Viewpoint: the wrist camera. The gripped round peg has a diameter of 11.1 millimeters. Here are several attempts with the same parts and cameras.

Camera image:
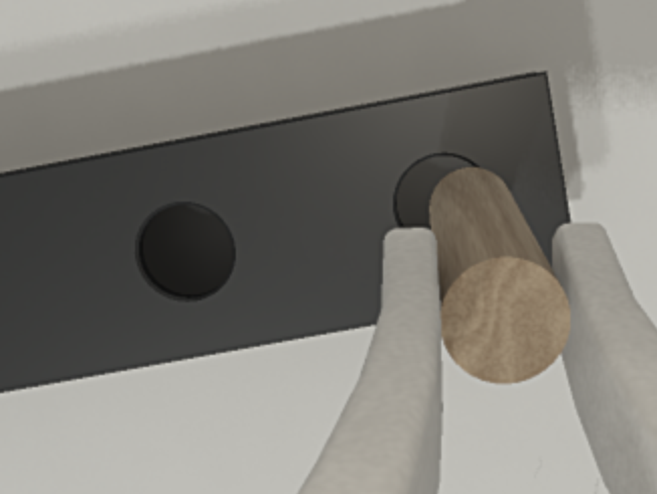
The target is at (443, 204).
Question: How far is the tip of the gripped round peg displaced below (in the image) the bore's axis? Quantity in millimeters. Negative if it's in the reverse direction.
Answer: 0.0
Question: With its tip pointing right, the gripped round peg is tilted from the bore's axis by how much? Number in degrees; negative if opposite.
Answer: -0.8
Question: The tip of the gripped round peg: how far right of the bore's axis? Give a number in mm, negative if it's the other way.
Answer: 3.5
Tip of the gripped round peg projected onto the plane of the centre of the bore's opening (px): (469, 204)
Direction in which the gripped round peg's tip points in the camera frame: [-0.01, -0.25, 0.97]
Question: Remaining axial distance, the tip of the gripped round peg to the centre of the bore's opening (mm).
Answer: Hard to tell when looking along the axis: probably 0 to 17 mm. A look from the side would help.

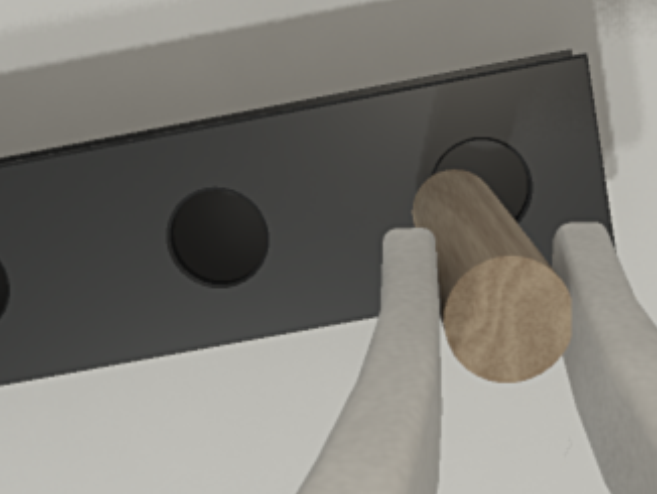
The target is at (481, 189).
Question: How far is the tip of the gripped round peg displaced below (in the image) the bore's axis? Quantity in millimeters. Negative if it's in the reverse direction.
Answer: 2.3
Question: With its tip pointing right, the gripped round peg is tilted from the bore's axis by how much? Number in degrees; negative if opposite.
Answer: -2.5
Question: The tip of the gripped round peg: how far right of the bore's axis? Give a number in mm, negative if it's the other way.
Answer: -3.8
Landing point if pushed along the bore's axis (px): (453, 206)
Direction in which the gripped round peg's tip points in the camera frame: [-0.05, -0.25, 0.97]
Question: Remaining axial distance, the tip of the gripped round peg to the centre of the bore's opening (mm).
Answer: Hard to tell when looking along the axis: probably 0 to 15 mm. A look from the side would help.

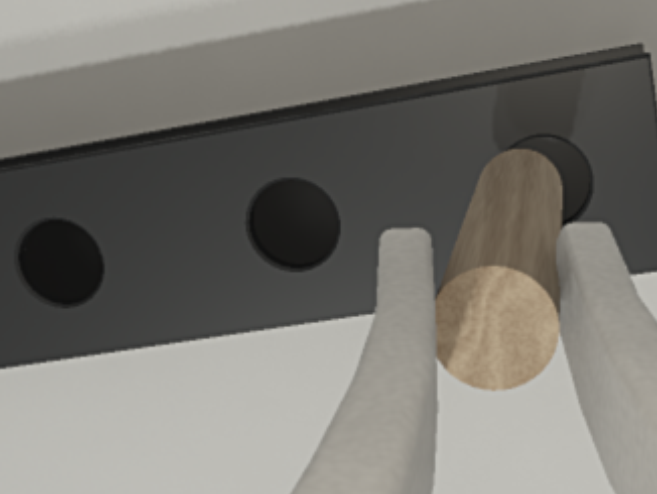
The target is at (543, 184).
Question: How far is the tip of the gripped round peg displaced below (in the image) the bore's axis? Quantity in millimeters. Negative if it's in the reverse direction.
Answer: -1.1
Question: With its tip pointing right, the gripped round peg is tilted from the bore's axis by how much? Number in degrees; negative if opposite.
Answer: 0.0
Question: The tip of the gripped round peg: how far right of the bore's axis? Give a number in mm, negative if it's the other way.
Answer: -2.9
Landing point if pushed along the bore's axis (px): (522, 176)
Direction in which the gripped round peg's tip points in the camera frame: [0.11, -0.31, 0.95]
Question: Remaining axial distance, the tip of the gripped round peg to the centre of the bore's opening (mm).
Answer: Hard to tell when looking along the axis: probably 4 to 21 mm. A look from the side would help.

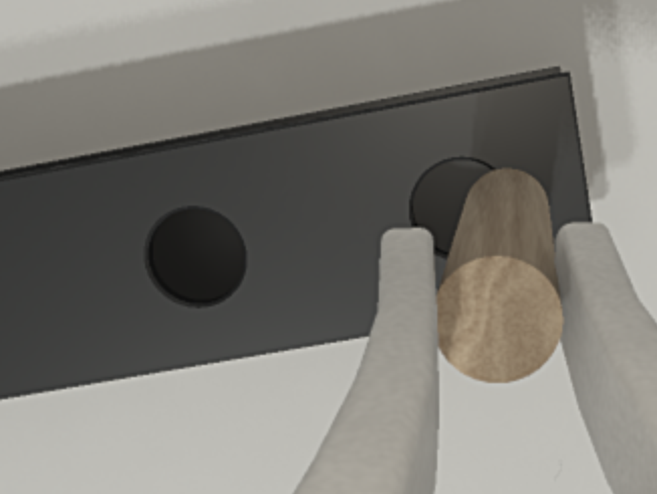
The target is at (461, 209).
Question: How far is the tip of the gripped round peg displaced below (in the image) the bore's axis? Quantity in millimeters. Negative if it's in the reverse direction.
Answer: 0.0
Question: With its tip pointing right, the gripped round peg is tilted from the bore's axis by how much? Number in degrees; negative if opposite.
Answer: 2.9
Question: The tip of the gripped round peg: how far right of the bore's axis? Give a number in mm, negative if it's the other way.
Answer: 6.0
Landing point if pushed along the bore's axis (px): (506, 209)
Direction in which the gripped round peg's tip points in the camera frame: [0.08, -0.25, 0.96]
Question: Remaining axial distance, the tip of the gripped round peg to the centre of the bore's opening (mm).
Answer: Hard to tell when looking along the axis: probably 0 to 11 mm. A look from the side would help.

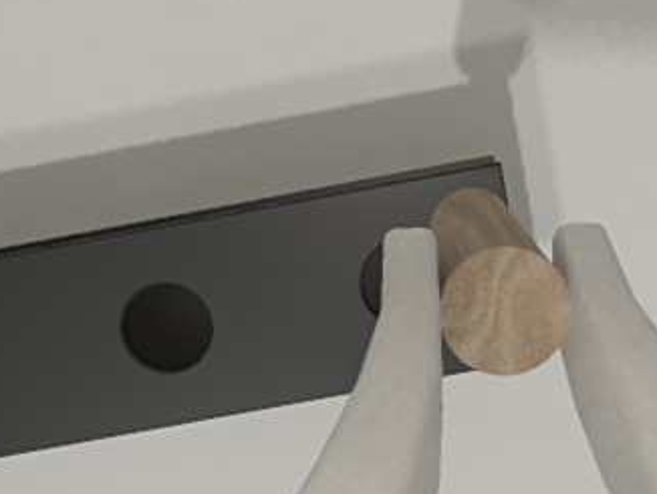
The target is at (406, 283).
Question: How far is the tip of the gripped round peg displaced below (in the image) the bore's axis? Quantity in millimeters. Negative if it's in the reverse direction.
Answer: -10.0
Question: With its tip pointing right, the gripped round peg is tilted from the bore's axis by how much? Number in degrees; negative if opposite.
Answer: 0.0
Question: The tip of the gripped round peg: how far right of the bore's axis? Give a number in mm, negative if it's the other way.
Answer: 8.8
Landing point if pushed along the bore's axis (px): (466, 216)
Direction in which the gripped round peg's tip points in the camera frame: [-0.01, -0.20, 0.98]
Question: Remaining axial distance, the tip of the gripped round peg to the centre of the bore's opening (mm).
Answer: Hard to tell when looking along the axis: probably 10 to 29 mm. A look from the side would help.

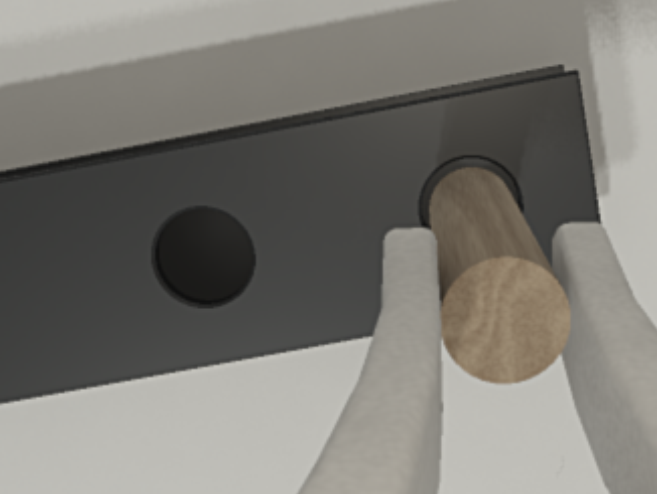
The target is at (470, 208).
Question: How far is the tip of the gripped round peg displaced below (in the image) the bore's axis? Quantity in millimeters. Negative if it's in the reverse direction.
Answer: 0.0
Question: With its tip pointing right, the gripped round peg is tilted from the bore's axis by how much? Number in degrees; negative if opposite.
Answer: 0.0
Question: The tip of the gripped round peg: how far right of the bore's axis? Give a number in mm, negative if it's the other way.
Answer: 0.0
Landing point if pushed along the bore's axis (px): (470, 208)
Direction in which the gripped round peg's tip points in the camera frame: [-0.01, -0.25, 0.97]
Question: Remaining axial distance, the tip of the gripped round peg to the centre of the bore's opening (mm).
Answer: Hard to tell when looking along the axis: probably 0 to 12 mm. A look from the side would help.

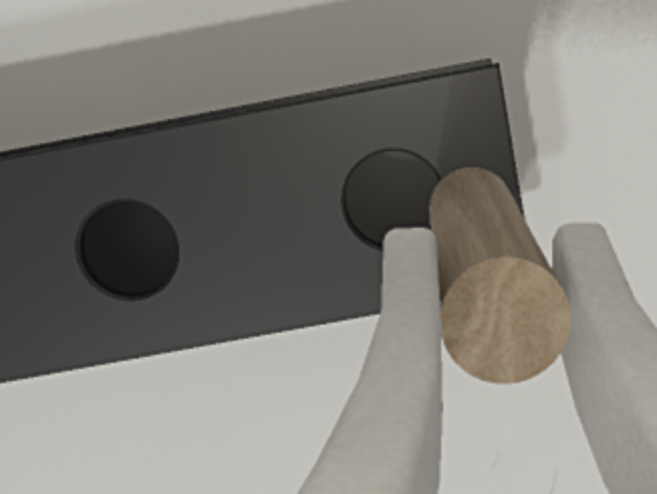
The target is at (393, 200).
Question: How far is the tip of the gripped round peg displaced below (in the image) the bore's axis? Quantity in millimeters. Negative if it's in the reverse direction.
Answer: 0.9
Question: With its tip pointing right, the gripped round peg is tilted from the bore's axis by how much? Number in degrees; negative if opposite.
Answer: 0.0
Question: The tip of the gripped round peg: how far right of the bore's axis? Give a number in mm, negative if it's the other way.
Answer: 10.3
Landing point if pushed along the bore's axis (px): (470, 207)
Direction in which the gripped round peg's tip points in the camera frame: [-0.01, -0.25, 0.97]
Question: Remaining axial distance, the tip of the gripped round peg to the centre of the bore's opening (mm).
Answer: Hard to tell when looking along the axis: probably 0 to 12 mm. A look from the side would help.
